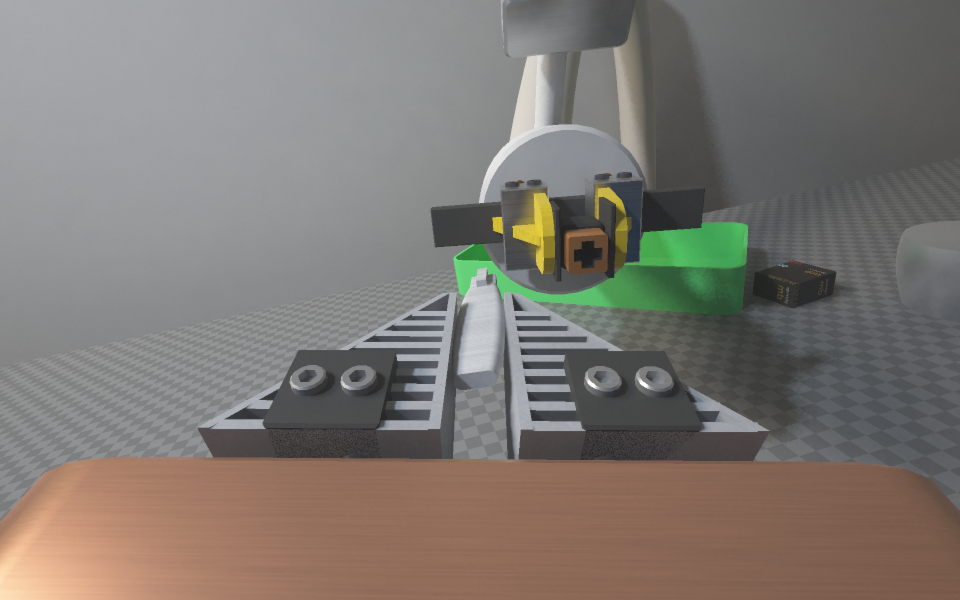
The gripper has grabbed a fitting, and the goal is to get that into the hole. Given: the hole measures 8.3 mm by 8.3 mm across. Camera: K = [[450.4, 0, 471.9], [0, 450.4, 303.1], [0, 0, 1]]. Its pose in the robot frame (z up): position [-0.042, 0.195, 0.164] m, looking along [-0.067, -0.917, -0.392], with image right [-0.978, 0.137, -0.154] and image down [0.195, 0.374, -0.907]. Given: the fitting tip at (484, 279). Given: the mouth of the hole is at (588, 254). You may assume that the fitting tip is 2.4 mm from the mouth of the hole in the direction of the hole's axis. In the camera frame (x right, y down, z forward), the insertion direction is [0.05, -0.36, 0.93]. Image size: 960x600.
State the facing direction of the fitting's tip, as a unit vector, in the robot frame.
[-0.18, -0.98, -0.05]
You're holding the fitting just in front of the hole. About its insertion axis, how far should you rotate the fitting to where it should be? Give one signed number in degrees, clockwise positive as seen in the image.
+6°
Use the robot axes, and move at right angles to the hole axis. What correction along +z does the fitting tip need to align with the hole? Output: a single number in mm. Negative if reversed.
2.6
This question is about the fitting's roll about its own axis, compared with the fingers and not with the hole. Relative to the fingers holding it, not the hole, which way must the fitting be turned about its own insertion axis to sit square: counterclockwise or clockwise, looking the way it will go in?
Clockwise
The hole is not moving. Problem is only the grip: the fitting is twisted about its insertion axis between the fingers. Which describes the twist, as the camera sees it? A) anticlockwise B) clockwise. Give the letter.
A
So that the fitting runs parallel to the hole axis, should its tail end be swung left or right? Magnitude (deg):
0 deg
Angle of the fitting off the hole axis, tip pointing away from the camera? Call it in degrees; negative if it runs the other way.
0
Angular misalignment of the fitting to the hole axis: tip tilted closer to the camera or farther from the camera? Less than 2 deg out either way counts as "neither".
neither
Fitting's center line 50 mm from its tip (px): (477, 357)
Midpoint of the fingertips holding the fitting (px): (480, 315)
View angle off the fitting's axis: 18 deg
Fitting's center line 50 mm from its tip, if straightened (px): (478, 357)
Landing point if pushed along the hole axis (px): (484, 277)
